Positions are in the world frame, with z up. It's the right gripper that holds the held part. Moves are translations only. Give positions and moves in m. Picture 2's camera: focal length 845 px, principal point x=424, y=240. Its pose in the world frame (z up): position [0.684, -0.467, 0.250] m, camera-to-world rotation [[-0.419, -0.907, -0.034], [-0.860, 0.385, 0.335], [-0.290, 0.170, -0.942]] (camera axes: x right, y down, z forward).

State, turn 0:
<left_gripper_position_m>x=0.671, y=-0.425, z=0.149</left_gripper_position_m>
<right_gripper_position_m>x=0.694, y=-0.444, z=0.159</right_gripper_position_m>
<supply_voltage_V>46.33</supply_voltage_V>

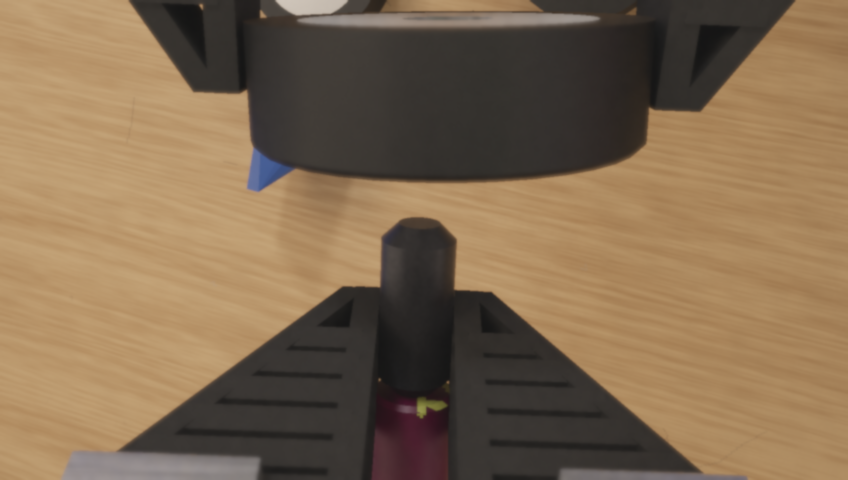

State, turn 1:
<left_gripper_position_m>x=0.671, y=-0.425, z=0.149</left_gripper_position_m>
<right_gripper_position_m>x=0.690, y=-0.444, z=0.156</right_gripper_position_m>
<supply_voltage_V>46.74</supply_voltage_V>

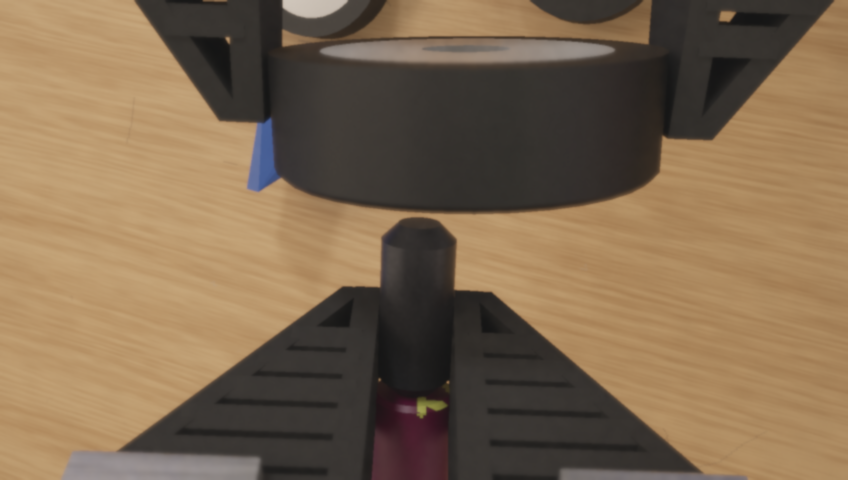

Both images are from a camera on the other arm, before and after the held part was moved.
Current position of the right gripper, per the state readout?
x=0.690, y=-0.444, z=0.156
